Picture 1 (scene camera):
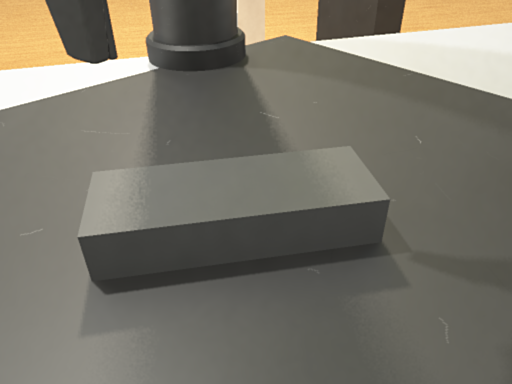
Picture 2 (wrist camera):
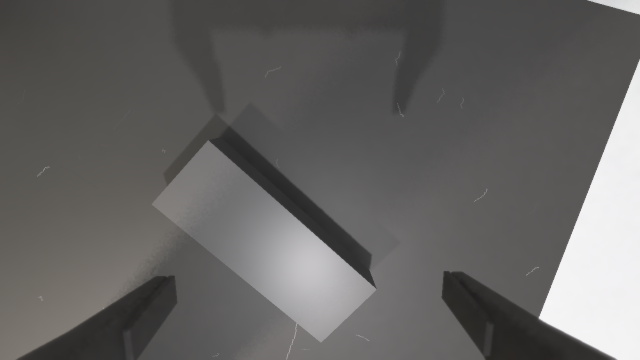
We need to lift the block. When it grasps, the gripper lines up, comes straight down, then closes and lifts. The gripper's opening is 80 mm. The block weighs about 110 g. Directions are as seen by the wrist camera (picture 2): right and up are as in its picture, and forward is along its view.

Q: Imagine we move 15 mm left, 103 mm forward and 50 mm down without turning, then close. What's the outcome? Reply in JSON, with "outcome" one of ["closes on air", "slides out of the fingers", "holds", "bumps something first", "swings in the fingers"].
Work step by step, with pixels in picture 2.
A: Open fingertips: (225, 314) and (355, 311)
Their height above the table: 5 mm
Way in: clear.
The fingers overlap it by 17 mm from their tips.
They meet a corner or a slope.
That's too steep for friction to hold.
Answer: {"outcome": "slides out of the fingers"}
